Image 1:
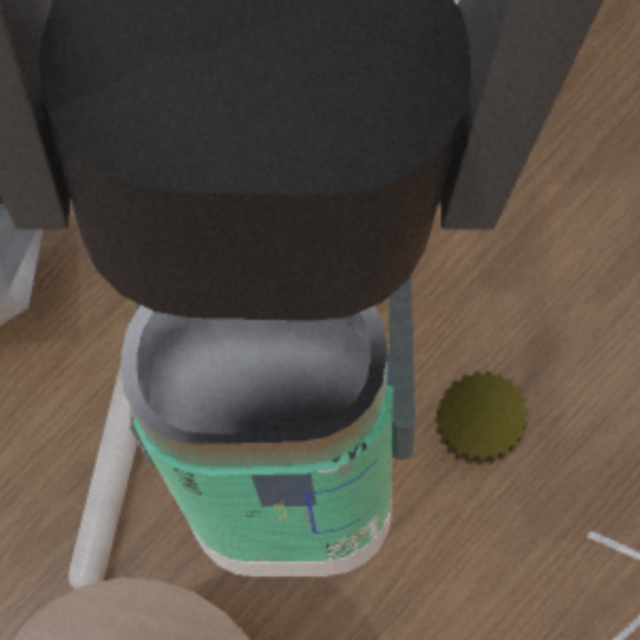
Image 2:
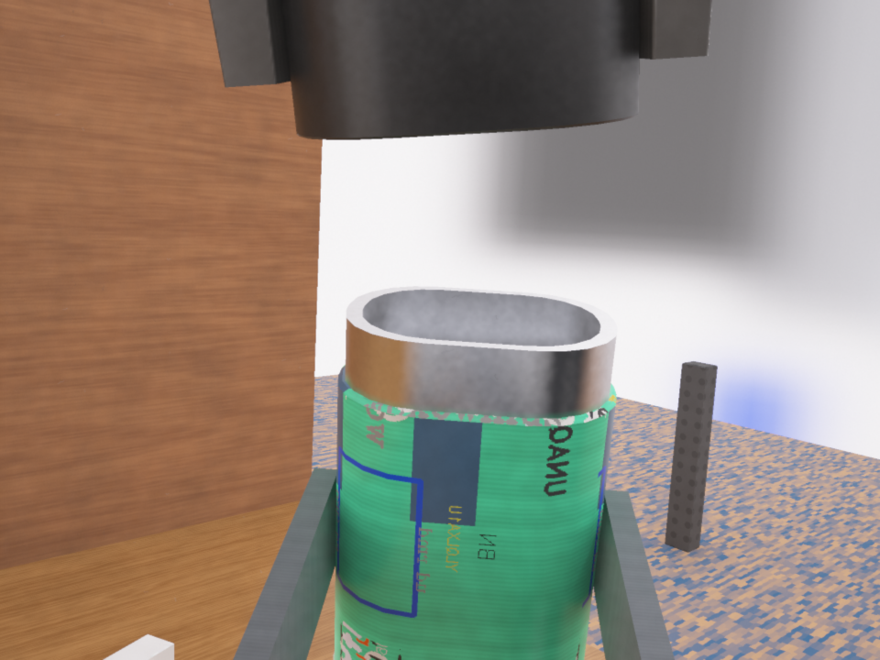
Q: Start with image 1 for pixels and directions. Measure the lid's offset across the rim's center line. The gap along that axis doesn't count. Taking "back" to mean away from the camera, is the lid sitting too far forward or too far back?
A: too far back
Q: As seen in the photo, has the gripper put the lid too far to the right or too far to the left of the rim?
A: It has put it too far to the right.
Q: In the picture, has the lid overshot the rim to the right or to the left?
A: It has overshot to the right.
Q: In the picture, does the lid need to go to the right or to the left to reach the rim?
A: It needs to go to the left.
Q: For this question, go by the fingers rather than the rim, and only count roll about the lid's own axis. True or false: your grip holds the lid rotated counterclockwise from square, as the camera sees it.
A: False
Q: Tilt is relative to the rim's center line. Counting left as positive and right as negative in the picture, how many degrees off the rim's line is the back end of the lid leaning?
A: -6°
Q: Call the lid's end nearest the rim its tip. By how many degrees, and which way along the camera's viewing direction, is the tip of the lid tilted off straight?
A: 2° away from the camera
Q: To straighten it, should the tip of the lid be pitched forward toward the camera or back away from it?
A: The tip should be pitched forward toward the camera.
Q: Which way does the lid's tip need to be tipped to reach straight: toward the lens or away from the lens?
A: Toward the lens, by 2°.
